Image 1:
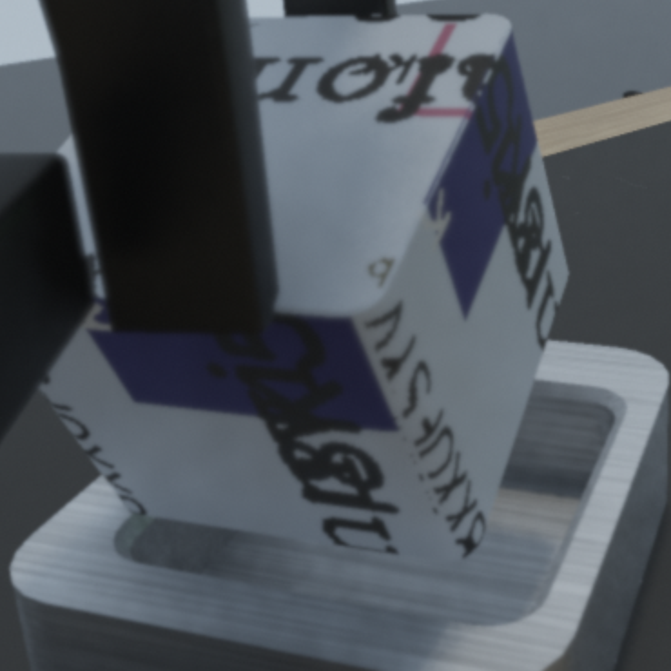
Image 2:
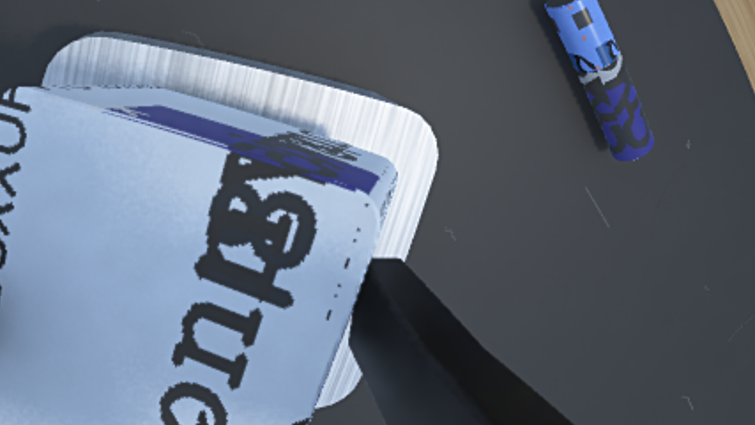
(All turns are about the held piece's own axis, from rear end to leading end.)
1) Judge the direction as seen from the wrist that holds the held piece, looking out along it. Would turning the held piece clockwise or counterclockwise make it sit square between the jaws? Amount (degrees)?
14° counterclockwise
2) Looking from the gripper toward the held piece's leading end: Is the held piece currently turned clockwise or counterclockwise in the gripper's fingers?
clockwise
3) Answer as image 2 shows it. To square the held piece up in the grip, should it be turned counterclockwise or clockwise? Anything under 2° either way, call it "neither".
counterclockwise
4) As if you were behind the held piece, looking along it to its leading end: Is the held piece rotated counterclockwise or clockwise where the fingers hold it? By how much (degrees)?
14° clockwise
